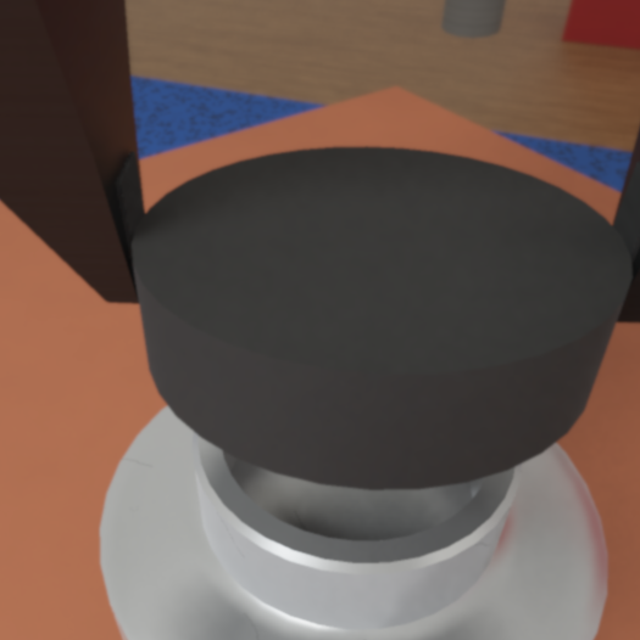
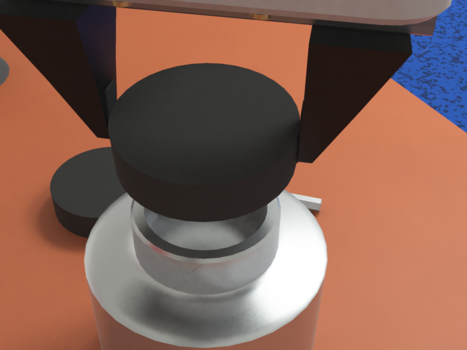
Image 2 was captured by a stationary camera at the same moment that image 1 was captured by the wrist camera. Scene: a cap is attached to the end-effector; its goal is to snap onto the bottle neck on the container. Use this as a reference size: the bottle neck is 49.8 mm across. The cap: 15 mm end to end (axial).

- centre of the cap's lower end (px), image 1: [363, 336]
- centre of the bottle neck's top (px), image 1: [354, 429]
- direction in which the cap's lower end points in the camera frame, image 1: [0.02, 0.77, 0.64]
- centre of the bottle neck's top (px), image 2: [205, 205]
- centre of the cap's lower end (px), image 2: [206, 154]
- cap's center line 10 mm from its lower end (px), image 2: [205, 129]
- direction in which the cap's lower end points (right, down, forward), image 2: [0.00, 0.71, 0.70]
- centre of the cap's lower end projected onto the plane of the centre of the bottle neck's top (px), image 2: [207, 201]
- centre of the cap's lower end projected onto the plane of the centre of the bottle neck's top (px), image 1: [354, 438]
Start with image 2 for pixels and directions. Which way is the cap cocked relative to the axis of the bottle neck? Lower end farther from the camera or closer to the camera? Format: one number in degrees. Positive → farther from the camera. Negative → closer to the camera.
5
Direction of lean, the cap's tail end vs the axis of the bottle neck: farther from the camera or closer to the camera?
closer
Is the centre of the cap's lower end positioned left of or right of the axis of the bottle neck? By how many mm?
0 mm
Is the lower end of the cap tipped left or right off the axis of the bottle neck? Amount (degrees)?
right, 1°
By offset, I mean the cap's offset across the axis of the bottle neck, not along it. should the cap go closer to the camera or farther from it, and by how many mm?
closer to the camera, 2 mm
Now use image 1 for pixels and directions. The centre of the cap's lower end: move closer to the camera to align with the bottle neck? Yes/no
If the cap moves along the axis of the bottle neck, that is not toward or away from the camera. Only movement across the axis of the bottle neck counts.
no
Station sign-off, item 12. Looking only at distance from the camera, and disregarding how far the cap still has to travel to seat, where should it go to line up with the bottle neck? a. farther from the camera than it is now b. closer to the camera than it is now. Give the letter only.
a
